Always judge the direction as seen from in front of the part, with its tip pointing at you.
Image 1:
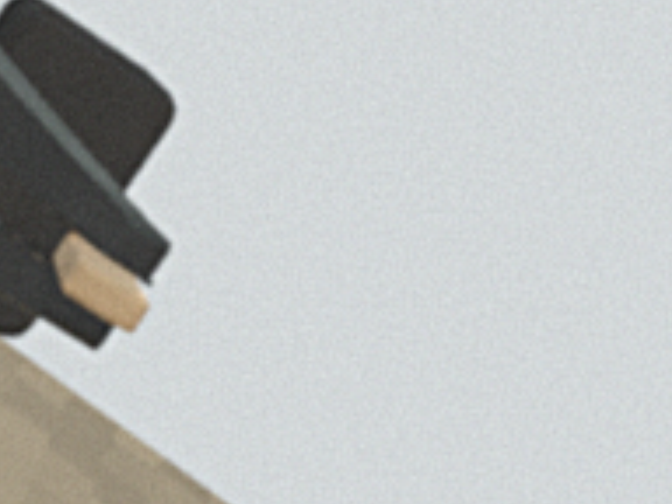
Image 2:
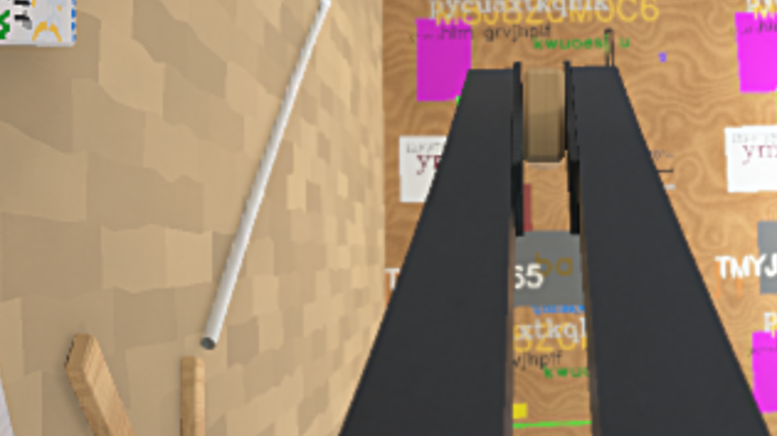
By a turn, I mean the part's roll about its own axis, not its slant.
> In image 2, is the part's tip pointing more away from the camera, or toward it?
away
